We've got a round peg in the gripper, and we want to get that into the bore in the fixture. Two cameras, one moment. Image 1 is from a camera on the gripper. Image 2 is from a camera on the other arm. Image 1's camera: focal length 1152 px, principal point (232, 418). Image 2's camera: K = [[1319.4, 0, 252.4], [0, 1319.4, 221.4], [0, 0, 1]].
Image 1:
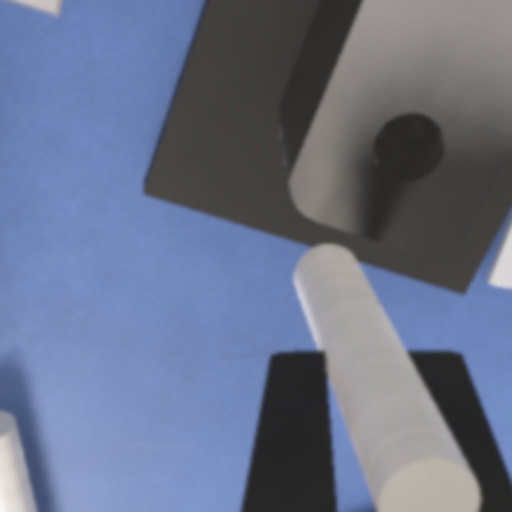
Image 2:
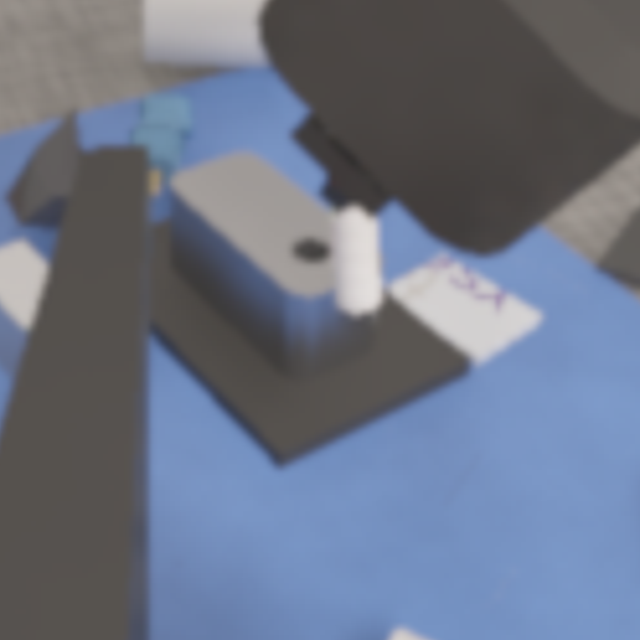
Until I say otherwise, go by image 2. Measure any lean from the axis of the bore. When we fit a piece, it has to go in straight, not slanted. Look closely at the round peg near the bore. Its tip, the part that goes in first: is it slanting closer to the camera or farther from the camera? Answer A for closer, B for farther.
A
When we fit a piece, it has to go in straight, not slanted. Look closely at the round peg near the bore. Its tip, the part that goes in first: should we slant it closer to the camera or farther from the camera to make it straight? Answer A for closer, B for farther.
B
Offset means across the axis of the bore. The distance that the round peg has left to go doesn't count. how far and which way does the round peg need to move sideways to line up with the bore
11.0 mm left
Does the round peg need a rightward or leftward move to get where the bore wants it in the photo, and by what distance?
Leftward, 11.0 mm
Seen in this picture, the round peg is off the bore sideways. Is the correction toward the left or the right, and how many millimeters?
Toward the left, 11.0 mm
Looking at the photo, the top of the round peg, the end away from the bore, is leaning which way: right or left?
left
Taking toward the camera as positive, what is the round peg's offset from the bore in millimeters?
17.1 mm
